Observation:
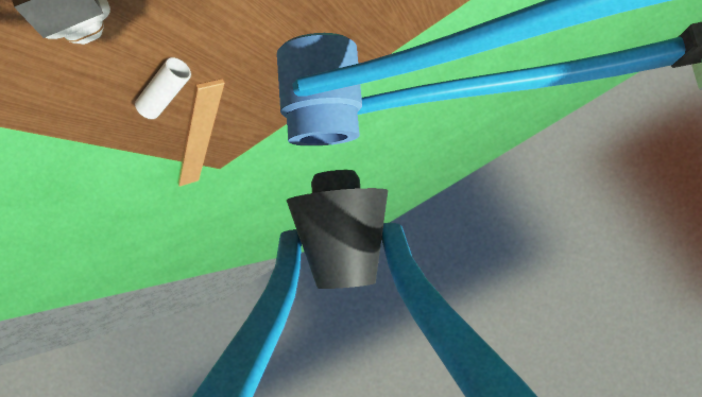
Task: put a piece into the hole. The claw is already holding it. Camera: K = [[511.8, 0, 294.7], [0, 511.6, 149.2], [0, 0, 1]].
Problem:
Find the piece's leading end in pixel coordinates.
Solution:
(334,173)
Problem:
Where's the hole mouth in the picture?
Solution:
(323,138)
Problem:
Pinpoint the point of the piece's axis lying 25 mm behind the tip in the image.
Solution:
(344,269)
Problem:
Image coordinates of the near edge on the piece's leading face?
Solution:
(334,170)
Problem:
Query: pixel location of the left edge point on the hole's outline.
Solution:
(299,140)
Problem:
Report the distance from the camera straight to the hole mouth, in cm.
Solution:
13.8 cm
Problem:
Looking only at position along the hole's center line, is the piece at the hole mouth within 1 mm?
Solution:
No
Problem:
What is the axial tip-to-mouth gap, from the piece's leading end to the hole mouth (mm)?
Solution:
10 mm
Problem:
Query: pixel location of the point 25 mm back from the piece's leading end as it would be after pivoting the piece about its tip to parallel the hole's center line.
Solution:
(342,269)
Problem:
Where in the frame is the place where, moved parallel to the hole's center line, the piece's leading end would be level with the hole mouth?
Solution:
(331,138)
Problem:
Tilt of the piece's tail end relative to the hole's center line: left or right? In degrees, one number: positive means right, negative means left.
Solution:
1
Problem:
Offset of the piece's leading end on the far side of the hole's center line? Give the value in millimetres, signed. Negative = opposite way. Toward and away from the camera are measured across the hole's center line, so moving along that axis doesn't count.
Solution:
0
